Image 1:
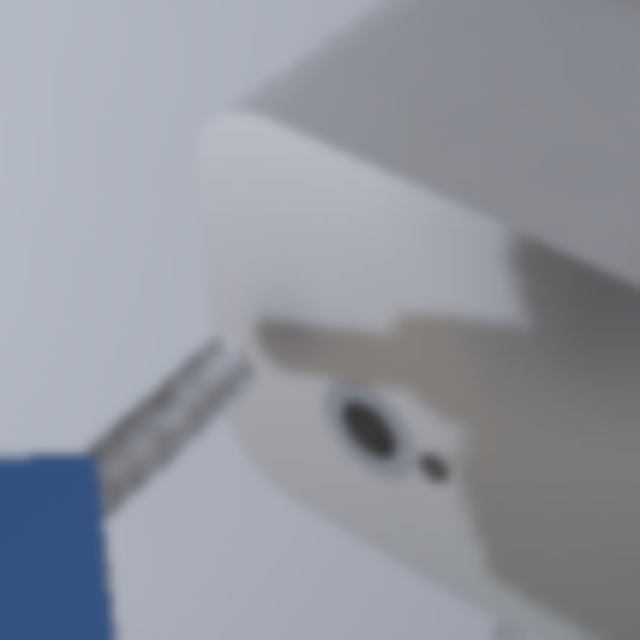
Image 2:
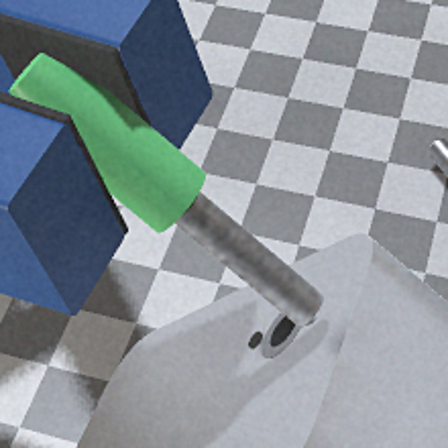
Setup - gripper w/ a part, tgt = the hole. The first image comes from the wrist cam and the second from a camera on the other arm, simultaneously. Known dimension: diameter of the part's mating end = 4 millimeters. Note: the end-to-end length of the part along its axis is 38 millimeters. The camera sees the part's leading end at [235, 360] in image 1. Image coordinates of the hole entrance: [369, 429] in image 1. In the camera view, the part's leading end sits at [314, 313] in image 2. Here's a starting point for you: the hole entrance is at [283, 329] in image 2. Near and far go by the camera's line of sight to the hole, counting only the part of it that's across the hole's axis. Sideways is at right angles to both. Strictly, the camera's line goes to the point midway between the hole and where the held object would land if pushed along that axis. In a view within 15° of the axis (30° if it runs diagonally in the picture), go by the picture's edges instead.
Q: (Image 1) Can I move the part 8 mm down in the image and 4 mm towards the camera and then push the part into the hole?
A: Not yet. Swing the part's back end 2° up in the image, pivoting on its tip. Then make that move, and guide it straight in.
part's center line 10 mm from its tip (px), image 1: [129, 454]
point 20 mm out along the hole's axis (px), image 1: [145, 622]
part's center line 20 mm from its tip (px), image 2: [165, 189]
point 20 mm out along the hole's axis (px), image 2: [143, 215]
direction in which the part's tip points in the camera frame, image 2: [0.75, 0.66, 0.12]
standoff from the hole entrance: 2 mm
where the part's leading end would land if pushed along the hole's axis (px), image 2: [328, 325]
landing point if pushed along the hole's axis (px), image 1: [256, 343]
